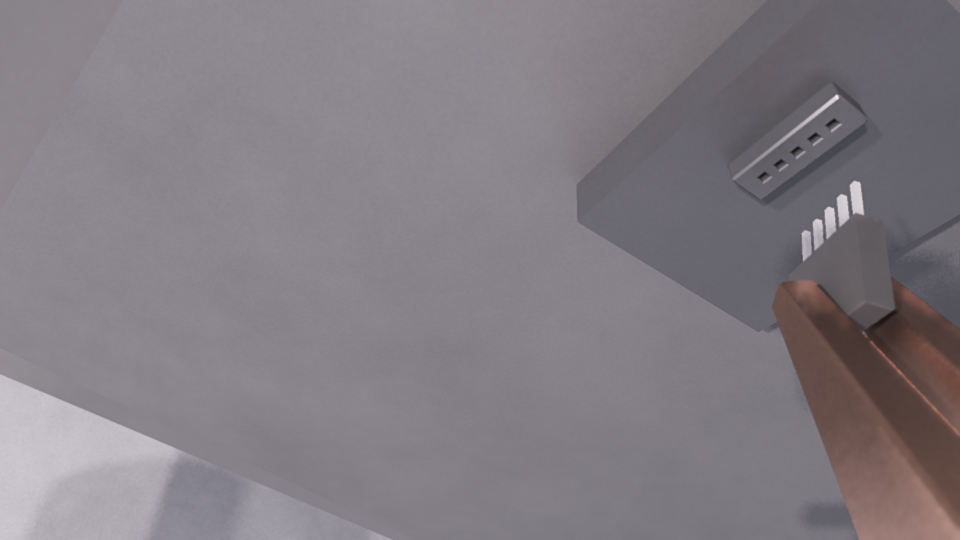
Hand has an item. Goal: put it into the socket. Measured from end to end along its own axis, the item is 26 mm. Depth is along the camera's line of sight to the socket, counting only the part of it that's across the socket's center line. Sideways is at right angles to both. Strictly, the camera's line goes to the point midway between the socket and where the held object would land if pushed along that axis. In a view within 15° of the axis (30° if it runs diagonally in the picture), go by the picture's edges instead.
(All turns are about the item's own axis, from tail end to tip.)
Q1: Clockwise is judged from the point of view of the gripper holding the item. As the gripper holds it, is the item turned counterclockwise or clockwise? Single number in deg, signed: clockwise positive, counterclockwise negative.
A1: 11
